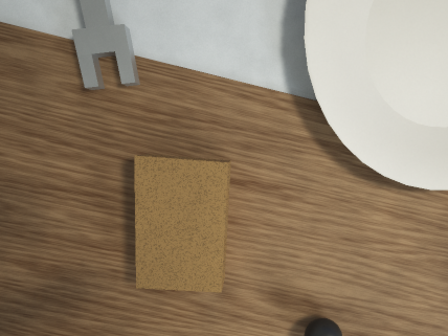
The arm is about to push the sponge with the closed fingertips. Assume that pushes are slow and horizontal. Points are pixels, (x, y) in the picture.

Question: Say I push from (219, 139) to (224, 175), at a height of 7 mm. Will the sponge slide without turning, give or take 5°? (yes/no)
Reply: no
